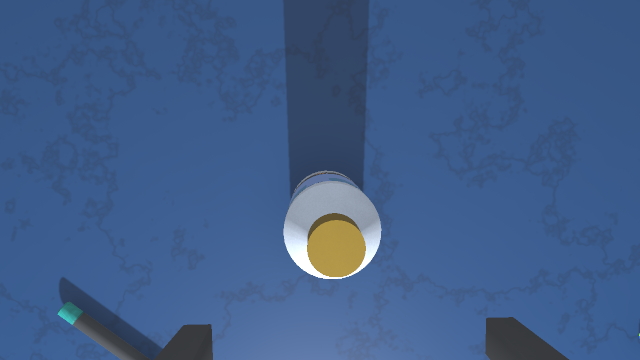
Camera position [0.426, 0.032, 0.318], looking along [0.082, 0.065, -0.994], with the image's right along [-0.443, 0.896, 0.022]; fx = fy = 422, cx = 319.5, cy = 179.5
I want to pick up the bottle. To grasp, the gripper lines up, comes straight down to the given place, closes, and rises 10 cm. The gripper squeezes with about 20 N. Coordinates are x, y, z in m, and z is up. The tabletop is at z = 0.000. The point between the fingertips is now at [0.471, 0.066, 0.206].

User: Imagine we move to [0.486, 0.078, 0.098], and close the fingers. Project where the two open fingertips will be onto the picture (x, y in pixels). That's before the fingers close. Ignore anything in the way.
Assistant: [267, 276] and [408, 273]

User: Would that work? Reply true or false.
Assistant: false
